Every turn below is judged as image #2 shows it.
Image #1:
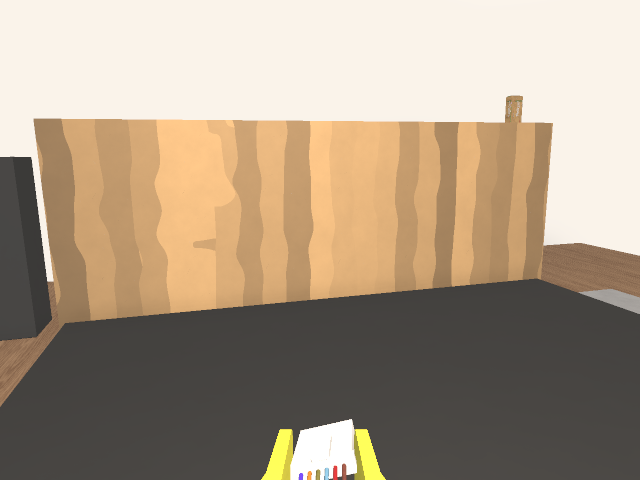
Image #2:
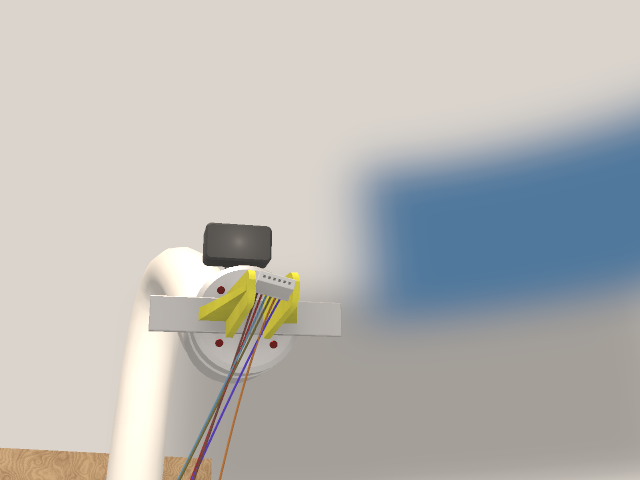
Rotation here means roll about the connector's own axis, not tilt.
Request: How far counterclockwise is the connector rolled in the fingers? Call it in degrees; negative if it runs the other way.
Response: -14
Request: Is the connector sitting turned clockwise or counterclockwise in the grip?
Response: Clockwise
